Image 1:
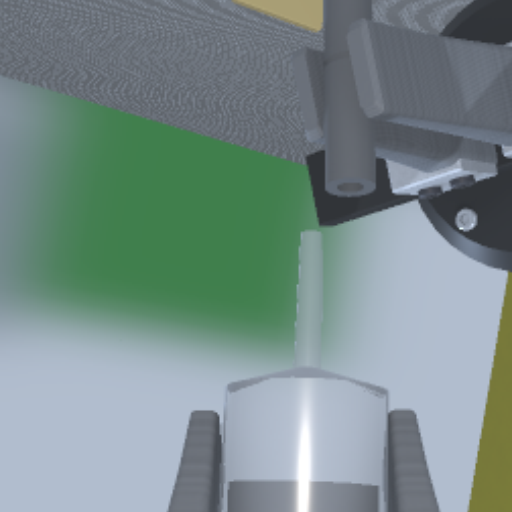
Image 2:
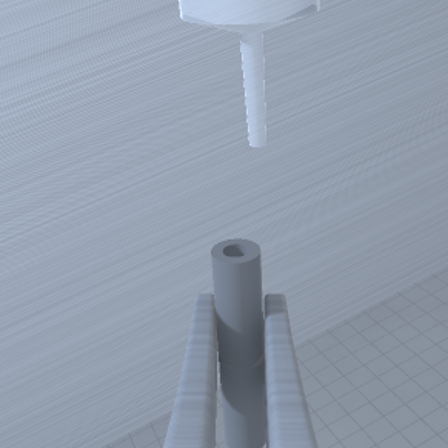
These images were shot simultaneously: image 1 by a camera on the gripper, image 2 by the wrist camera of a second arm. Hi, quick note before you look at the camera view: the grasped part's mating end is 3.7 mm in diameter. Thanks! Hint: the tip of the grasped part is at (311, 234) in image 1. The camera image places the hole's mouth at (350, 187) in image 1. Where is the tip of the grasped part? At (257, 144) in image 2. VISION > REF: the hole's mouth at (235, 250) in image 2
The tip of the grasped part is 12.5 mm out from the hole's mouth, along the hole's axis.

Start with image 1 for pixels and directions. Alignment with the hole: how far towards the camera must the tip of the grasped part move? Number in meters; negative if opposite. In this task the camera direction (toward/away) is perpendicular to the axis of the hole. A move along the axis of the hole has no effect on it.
-0.0146
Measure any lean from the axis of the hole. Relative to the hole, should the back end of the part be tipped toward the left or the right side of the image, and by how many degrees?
Toward the right side, 2 degrees
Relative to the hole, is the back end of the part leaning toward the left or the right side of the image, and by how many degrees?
Toward the left side, 2 degrees
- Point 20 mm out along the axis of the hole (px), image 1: (352, 310)
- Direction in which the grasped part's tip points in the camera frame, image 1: [0.03, -0.98, 0.21]
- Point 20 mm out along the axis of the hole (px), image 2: (229, 133)
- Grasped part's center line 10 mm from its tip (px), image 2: (254, 87)
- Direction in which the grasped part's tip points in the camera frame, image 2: [0.06, 0.89, 0.44]
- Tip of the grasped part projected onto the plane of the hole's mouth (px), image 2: (260, 208)
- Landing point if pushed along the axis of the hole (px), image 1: (311, 150)
